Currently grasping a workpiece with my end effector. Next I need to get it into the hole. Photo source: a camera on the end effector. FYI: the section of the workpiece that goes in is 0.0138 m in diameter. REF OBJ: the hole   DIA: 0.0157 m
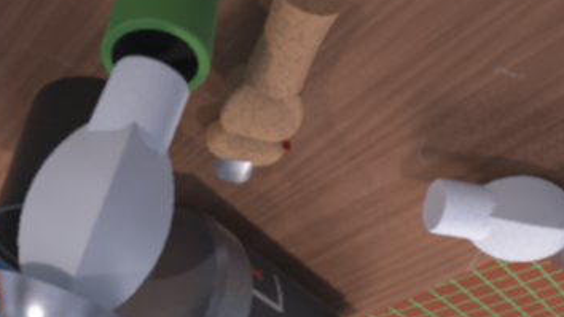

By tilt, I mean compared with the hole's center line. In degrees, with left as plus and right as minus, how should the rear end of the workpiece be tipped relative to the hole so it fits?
-10.1°
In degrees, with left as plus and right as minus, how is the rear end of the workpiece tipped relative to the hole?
+10.1°
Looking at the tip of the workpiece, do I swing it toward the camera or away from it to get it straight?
Away
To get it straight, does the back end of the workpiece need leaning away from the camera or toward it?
Toward the camera
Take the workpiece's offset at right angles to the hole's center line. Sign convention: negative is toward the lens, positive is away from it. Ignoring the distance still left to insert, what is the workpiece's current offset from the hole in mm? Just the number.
2.2
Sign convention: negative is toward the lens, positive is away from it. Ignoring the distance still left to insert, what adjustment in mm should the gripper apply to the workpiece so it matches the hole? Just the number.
-2.2
